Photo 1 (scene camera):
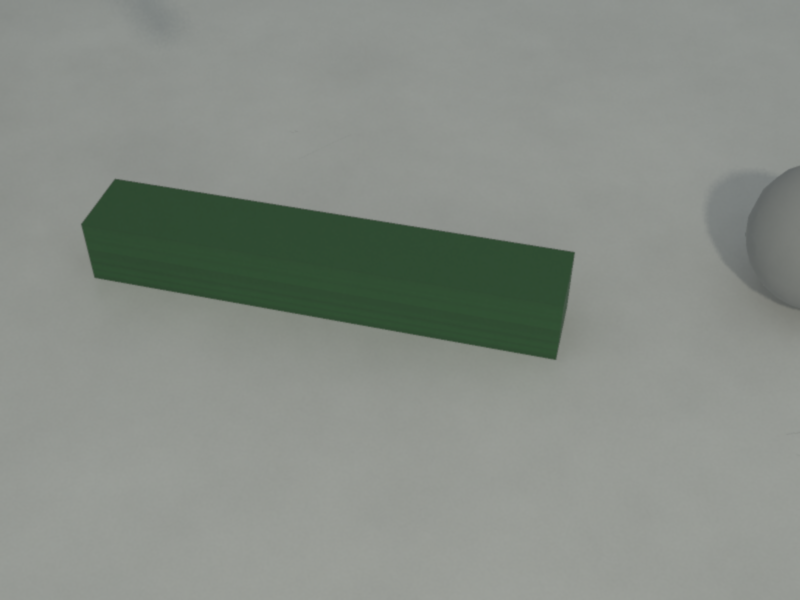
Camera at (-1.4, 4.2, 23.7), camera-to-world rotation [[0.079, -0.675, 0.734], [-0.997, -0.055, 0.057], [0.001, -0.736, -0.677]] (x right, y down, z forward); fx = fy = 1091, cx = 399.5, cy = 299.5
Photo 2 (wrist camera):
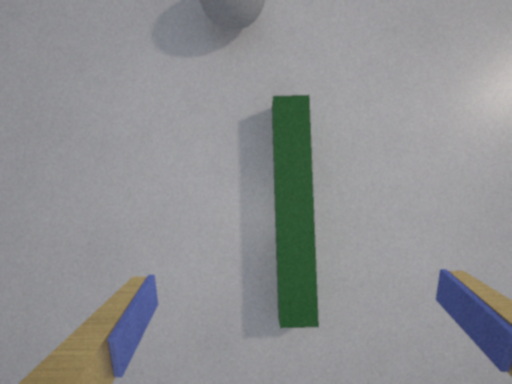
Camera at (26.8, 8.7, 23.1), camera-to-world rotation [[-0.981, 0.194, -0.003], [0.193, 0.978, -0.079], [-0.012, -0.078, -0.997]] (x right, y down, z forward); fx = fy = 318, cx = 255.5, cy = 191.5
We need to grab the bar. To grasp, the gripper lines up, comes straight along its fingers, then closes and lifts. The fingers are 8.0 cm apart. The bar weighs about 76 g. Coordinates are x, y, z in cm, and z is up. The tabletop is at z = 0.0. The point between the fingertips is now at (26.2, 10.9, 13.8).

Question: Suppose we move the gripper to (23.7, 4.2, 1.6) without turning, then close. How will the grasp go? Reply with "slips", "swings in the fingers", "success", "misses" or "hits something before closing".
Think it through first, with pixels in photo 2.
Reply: Open fingertips: (234, 145) and (350, 142)
Their height above the table: 1.6 cm
Way in: clear.
The fingers overlap it by 0.9 cm from their tips.
Width at the pads: 2.4 cm
Once gripped, the pads press on it head-on.
Weight: about 76 g
Center of mass: (293, 208)
The pads can hold that.
Answer: success
